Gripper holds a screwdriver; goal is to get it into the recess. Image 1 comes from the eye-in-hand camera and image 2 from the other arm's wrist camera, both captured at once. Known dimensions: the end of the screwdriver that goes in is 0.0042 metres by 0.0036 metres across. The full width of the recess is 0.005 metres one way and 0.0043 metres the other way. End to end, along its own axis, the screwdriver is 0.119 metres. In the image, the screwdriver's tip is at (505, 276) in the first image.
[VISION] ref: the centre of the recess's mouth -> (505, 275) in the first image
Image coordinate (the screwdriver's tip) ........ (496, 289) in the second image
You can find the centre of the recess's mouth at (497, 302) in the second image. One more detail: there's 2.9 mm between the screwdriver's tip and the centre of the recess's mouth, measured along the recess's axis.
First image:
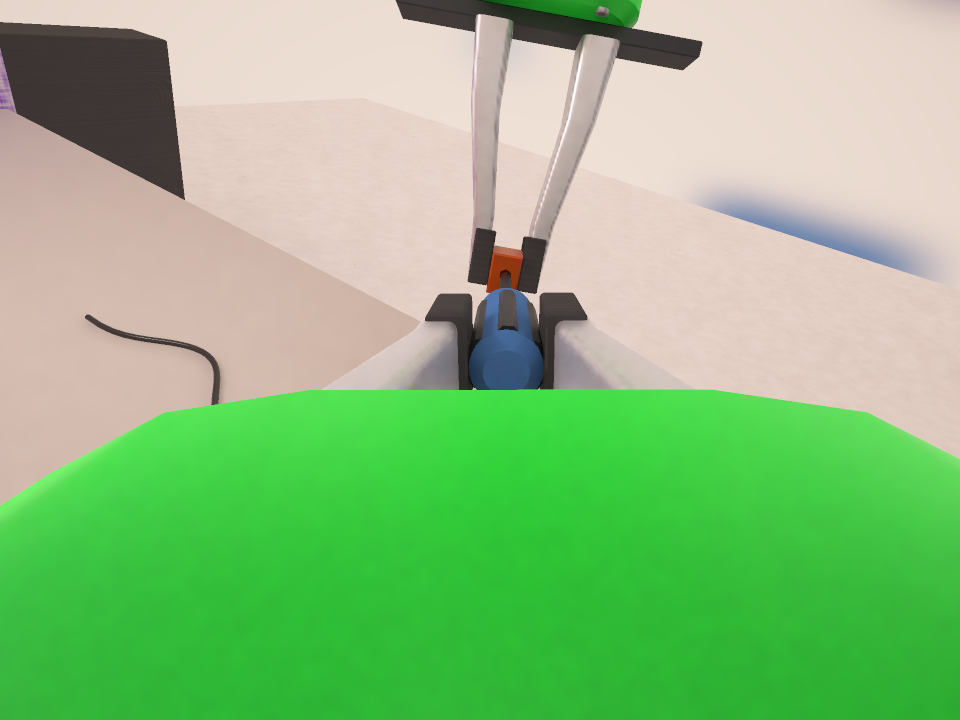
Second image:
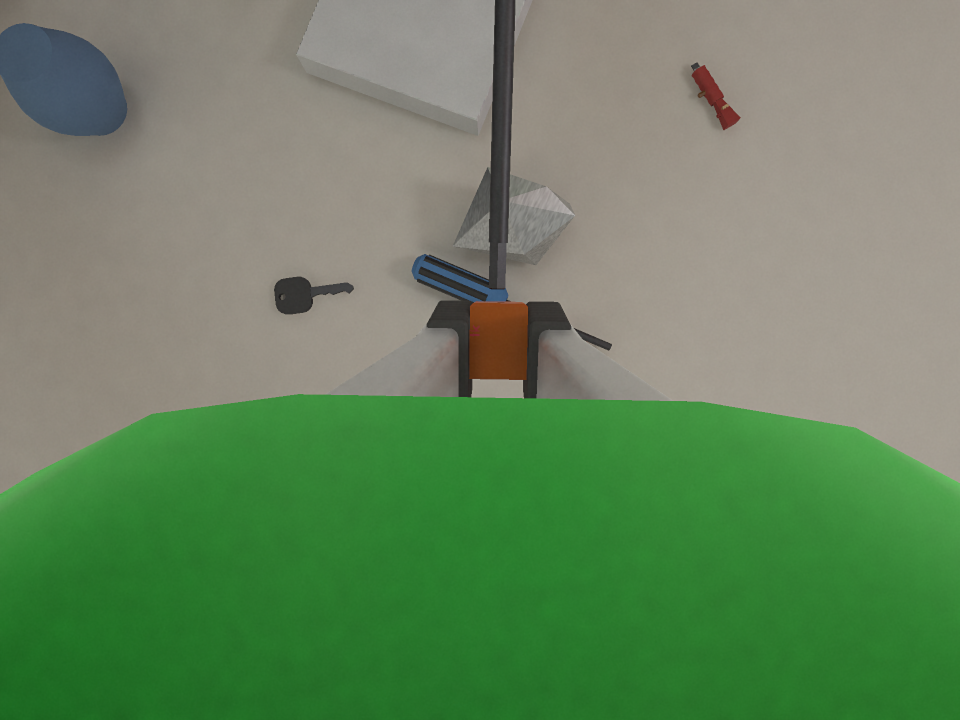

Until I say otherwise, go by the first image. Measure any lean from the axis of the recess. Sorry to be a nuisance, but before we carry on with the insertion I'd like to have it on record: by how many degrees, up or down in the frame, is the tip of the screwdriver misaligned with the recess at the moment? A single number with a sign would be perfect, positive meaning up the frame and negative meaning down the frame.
-4.2°
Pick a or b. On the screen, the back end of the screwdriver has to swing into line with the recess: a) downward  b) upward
a
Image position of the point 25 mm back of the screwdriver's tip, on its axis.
(505, 288)
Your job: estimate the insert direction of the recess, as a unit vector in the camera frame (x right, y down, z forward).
[0.04, -0.37, 0.93]
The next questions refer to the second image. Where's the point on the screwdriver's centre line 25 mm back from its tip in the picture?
(500, 170)
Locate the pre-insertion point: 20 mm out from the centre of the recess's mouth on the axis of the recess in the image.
(499, 209)
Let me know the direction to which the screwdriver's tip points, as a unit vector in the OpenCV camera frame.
[-0.02, 0.98, 0.19]
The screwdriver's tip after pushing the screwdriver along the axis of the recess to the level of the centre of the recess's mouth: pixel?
(496, 302)
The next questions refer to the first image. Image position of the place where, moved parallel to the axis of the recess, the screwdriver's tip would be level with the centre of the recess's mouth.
(505, 275)
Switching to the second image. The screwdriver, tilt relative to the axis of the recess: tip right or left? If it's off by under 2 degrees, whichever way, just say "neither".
neither
